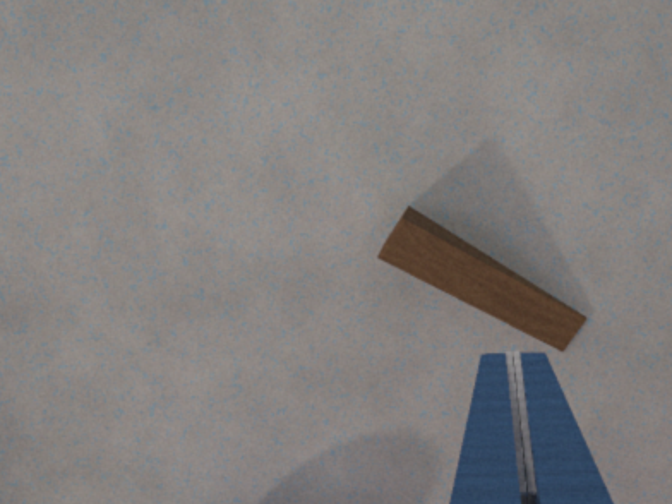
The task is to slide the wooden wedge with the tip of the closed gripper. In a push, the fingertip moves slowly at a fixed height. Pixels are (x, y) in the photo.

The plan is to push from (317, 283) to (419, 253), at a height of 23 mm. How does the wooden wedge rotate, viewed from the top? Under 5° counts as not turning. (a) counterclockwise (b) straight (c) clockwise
c
